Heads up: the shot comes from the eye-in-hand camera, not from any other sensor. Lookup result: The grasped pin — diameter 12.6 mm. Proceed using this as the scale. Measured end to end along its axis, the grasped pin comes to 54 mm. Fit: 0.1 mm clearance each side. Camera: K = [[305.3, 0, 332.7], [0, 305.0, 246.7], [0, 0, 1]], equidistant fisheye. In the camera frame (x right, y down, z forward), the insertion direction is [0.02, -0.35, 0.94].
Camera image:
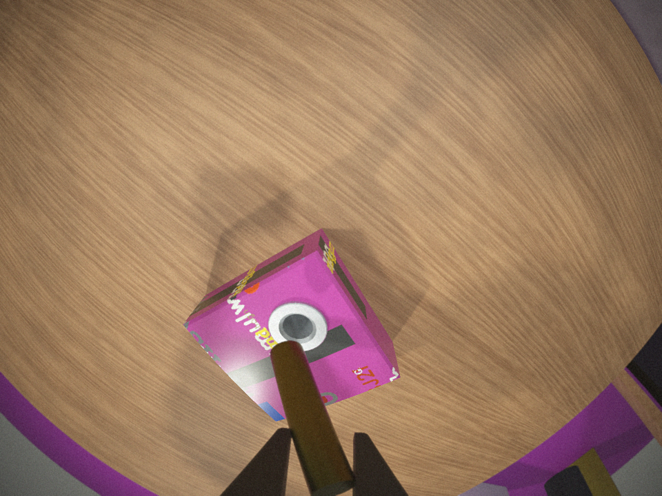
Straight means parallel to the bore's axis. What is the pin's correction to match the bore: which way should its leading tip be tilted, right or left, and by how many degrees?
Right, 21 degrees
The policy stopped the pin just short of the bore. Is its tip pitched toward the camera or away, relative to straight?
Its tip is pitched toward the camera.
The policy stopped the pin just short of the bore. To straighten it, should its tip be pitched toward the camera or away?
Its tip should be pitched away from the camera.
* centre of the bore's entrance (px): (297, 328)
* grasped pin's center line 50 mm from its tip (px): (329, 478)
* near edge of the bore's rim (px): (300, 316)
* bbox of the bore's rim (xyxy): [281, 316, 312, 341]
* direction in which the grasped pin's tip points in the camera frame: [-0.32, -0.44, 0.84]
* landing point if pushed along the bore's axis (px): (292, 327)
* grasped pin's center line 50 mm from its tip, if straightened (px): (259, 475)
